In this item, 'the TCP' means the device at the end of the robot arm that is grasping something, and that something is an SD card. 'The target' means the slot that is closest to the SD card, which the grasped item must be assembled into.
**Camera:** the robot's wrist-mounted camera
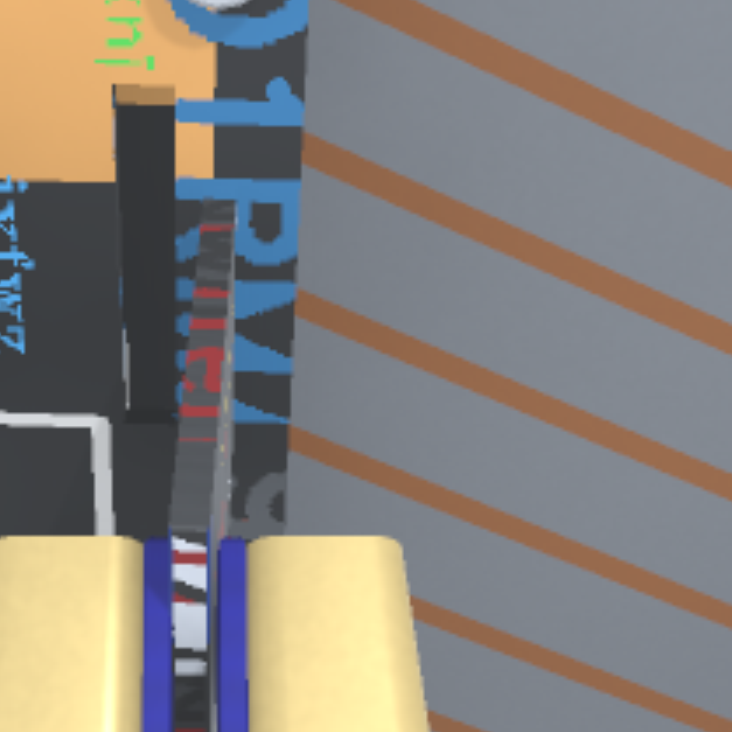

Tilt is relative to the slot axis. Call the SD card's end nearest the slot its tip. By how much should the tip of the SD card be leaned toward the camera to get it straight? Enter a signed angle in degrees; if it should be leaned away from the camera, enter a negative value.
-4.3°
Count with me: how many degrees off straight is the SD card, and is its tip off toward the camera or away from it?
4.3 degrees, toward the camera.
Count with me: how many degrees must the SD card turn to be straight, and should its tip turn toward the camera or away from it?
4.3 degrees, away from the camera.
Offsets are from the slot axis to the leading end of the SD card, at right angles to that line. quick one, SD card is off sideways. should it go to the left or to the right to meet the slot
to the left
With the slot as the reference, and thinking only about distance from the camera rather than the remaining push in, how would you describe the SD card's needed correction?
Closer to the camera
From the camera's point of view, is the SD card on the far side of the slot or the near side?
The far side
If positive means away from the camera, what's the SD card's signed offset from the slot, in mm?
+4.9 mm
